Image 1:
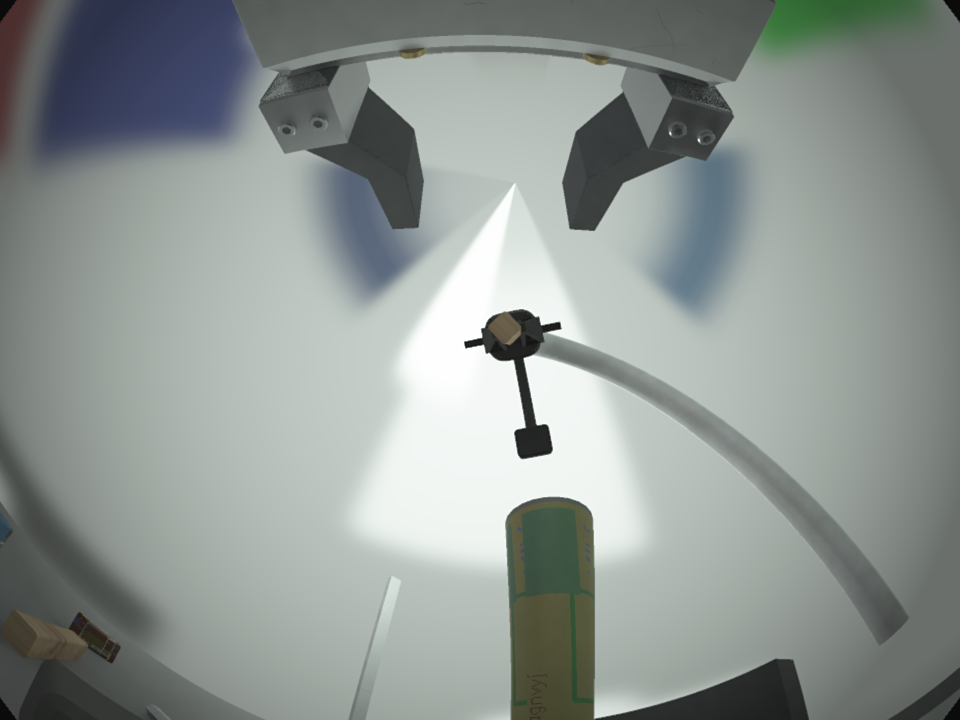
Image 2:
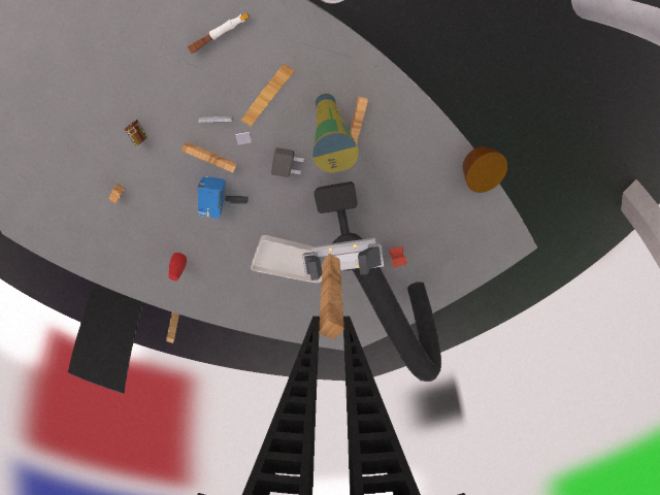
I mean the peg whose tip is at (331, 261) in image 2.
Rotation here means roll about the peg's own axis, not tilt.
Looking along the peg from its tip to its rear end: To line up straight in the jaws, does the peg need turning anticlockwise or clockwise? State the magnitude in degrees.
32 deg clockwise

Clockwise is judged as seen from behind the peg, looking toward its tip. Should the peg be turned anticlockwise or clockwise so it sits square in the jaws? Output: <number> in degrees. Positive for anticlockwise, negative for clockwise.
32

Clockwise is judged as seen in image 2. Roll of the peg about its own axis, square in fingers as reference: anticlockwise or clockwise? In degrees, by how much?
32 deg clockwise

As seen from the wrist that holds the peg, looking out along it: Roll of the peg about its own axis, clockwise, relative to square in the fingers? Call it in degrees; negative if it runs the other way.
32
